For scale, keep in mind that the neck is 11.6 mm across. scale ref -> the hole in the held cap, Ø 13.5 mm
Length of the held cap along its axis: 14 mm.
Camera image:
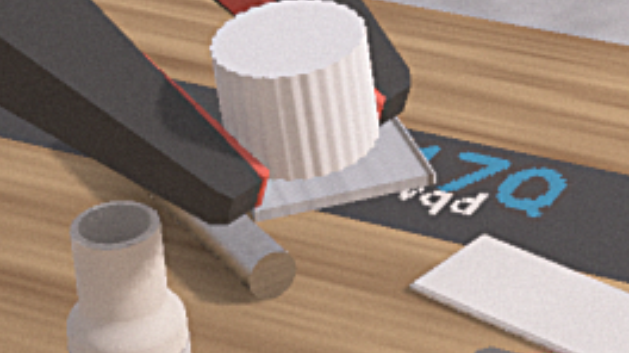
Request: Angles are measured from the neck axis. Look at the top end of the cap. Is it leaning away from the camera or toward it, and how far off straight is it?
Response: Toward the camera, 2 degrees

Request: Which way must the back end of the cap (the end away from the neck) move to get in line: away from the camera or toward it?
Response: Away from the camera

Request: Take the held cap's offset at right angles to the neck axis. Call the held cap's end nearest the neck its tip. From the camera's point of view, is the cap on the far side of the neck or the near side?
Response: The near side

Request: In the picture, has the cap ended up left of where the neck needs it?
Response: No

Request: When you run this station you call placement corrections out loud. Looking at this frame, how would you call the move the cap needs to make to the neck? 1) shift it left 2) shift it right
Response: 1

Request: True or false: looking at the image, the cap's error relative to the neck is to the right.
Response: True

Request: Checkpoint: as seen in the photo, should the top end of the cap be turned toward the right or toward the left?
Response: right

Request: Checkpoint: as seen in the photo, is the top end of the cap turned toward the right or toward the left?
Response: left
